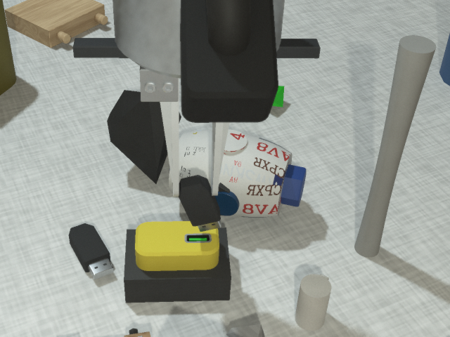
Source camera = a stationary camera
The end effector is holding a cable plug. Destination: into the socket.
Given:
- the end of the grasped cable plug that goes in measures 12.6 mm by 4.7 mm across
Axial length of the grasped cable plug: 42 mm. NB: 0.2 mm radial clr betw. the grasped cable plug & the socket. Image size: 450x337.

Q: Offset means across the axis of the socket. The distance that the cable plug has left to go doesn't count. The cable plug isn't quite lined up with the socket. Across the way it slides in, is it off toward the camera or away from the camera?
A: away
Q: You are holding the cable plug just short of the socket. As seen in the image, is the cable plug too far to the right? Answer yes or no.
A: Yes
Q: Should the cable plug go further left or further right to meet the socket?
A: left
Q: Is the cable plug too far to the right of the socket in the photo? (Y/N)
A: Y
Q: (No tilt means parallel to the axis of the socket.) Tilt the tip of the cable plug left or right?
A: Left
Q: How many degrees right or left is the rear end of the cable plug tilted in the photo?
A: 16.3° left.
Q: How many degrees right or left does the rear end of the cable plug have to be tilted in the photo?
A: 16.3° right.
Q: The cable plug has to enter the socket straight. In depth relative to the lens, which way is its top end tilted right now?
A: Toward the lens
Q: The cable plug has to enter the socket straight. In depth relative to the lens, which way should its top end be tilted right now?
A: Away from the lens
